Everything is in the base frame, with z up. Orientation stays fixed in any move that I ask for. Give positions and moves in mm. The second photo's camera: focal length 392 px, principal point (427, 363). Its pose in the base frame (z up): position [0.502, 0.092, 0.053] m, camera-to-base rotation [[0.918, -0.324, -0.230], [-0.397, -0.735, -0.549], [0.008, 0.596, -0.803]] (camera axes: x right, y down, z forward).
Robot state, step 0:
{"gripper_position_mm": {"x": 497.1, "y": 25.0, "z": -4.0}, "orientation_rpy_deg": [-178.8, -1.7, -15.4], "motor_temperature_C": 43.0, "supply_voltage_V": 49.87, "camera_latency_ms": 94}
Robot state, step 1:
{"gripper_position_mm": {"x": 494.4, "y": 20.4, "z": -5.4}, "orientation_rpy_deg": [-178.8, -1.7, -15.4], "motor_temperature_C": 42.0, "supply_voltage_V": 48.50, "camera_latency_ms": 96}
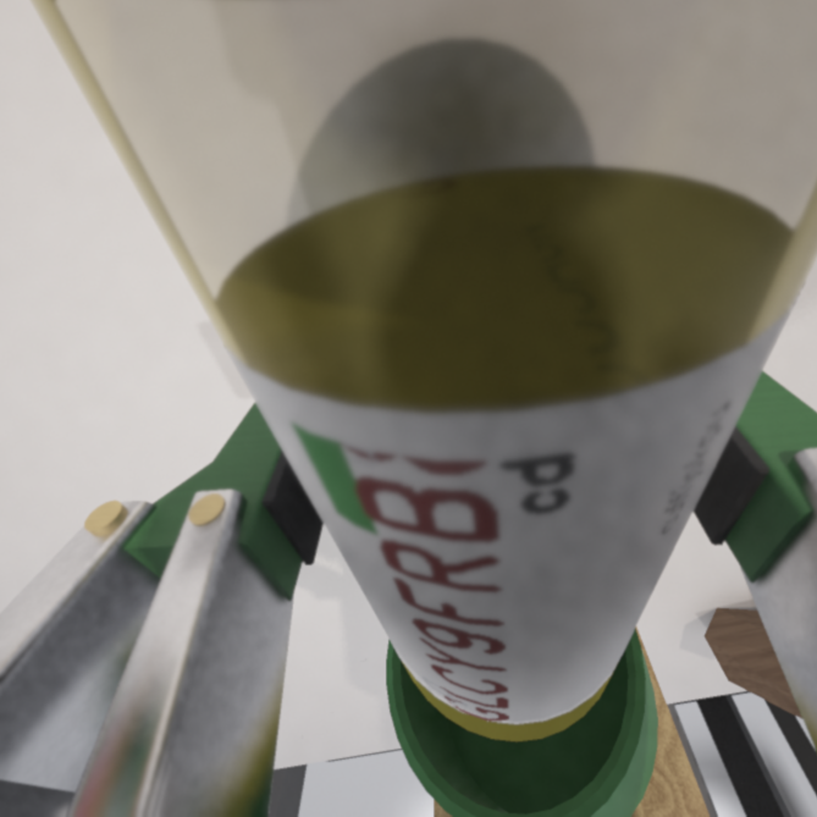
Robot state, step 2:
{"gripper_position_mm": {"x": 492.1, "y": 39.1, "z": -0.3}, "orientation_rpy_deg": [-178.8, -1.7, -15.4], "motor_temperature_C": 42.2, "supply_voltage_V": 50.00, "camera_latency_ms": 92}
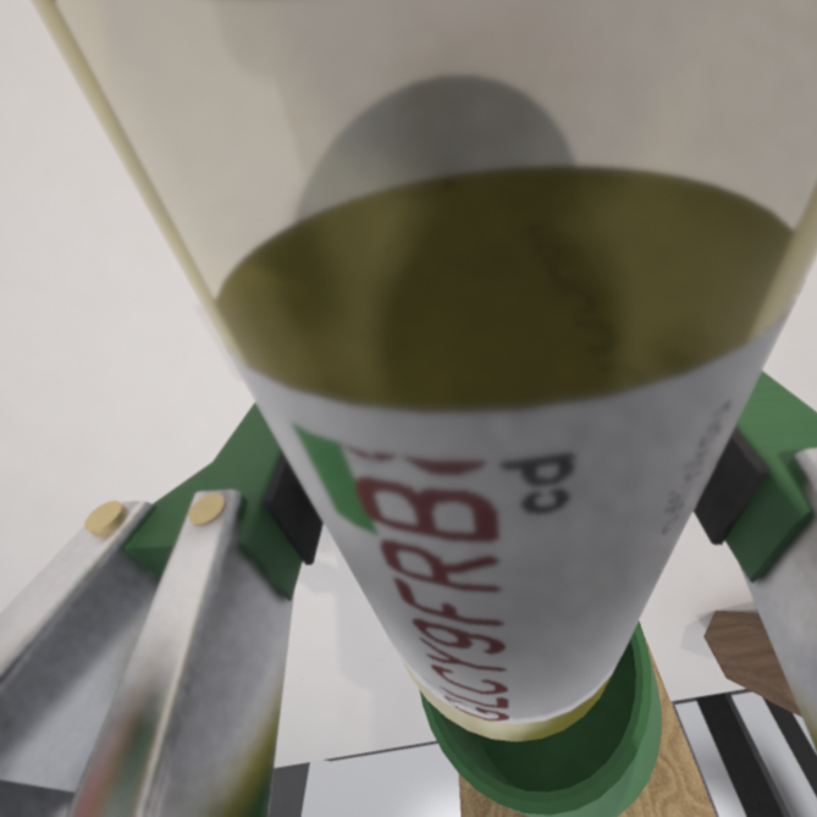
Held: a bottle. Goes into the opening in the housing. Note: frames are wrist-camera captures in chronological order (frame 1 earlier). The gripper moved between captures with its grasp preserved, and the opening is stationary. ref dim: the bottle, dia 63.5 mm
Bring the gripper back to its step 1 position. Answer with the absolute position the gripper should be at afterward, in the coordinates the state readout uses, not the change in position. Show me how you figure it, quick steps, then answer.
Now at {"x": 492.1, "y": 39.1, "z": -0.3}
Move by {"x": 2.3, "y": -18.7, "z": -5.1}
x: 492.1 + 2.3 = 494.4
y: 39.1 - 18.7 = 20.4
z: -0.3 - 5.1 = -5.4
Answer: {"x": 494.4, "y": 20.4, "z": -5.4}
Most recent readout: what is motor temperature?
42.2 C
